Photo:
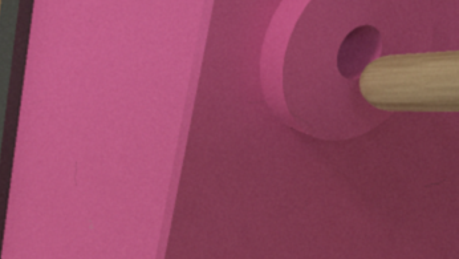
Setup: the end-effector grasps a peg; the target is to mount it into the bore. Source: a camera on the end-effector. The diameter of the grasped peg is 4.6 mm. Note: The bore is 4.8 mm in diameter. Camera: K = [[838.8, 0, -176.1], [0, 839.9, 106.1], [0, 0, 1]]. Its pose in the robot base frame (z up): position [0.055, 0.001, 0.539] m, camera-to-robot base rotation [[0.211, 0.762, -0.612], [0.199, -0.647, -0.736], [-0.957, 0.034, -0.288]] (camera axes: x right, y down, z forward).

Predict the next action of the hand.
Swing the peg's back end 17° down in the image and 5° farther from the camera, pivoting on its tip. Move the peg 2.3 mm up in the image and 0.6 mm closer to the camera. Then push it straight in.

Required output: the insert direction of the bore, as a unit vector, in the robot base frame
[-0.84, -0.54, 0.00]

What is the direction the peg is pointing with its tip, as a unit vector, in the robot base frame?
[-0.65, -0.76, -0.01]
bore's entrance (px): (359, 52)
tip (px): (367, 83)
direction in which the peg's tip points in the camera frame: [-0.27, 0.00, 0.96]
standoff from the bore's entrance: 1.4 mm
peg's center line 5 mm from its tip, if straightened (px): (423, 101)
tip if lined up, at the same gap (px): (374, 56)
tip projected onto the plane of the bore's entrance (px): (353, 79)
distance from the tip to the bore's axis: 2.4 mm
